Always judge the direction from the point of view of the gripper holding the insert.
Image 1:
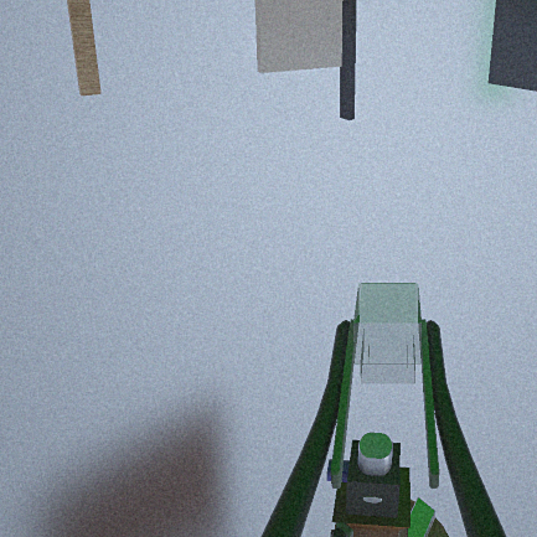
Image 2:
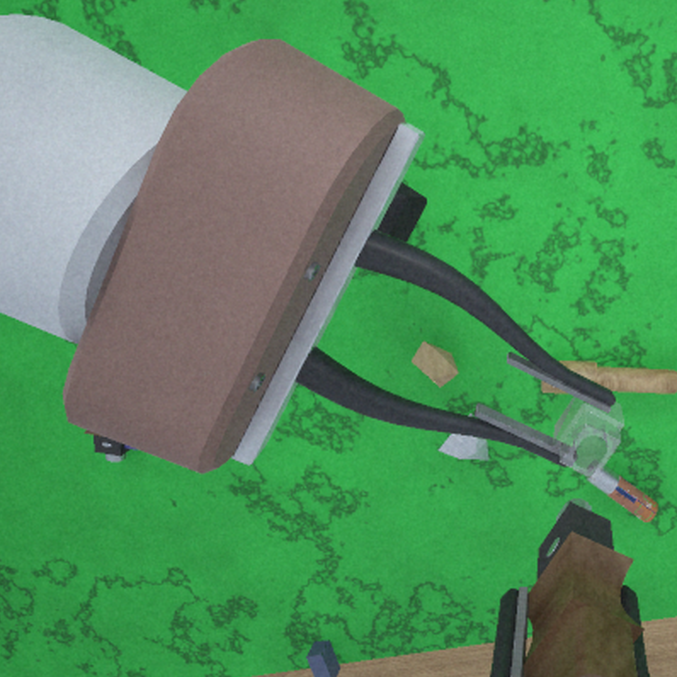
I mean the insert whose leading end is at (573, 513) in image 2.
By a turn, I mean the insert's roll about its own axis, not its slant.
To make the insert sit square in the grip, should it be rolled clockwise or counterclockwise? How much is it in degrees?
counterclockwise, 31.0°
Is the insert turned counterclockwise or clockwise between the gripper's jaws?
clockwise
